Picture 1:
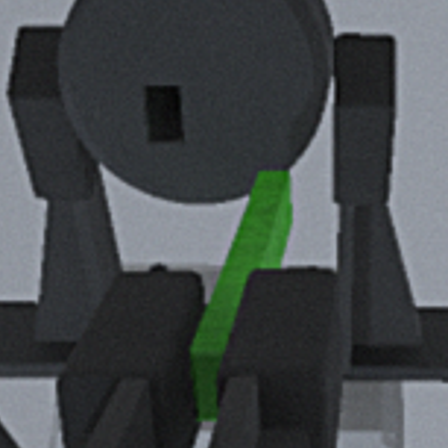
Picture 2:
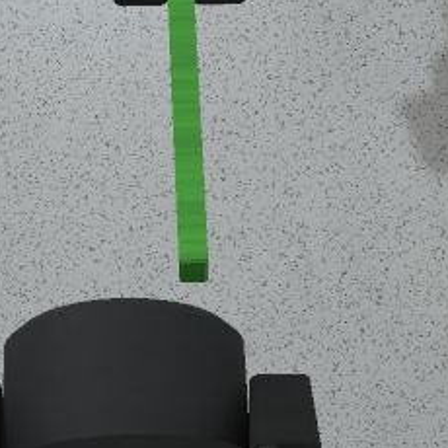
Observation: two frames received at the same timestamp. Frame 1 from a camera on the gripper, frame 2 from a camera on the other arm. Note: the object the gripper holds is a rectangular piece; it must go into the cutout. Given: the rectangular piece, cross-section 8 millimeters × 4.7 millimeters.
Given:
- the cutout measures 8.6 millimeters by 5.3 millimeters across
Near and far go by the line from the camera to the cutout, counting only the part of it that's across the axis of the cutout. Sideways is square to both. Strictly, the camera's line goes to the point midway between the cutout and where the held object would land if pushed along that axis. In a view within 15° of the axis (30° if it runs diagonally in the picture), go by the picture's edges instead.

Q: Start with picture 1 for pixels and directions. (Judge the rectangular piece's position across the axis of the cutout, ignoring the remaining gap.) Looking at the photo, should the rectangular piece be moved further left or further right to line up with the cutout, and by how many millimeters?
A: Further left, 21 mm

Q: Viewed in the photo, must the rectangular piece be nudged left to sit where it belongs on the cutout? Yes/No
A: Yes

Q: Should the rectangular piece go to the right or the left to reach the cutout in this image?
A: The left

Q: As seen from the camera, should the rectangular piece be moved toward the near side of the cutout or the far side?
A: near

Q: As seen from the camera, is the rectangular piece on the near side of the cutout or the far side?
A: far

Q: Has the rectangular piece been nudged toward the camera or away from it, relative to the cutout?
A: Away from it
